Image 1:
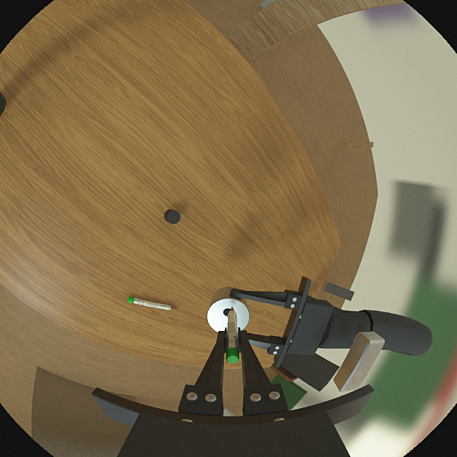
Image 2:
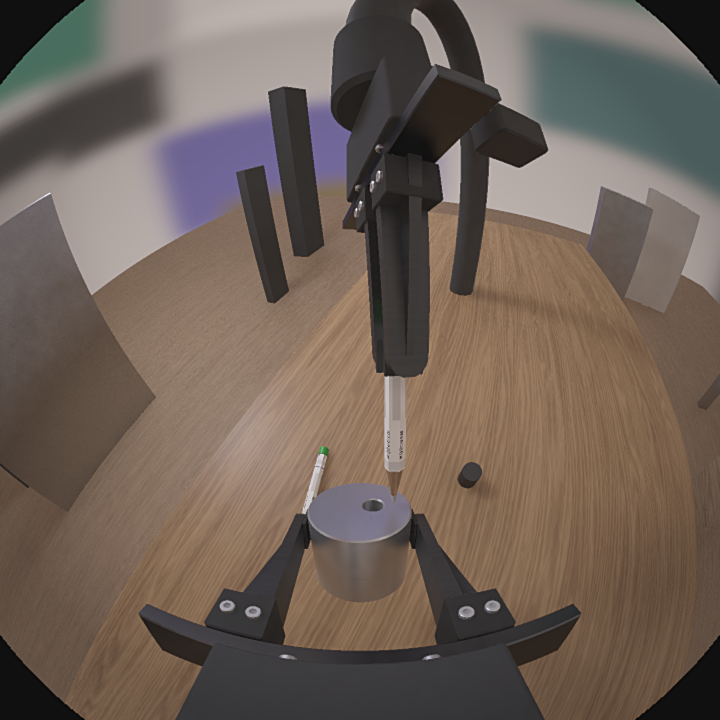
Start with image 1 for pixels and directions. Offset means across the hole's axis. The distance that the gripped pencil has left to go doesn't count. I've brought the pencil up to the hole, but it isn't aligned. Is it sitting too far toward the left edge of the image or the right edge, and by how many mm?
The right edge, 5 mm

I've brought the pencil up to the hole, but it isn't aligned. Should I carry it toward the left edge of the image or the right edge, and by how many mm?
The left edge, 5 mm

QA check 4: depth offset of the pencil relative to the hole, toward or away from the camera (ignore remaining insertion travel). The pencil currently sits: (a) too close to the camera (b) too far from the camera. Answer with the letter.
a

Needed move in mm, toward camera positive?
-9 mm
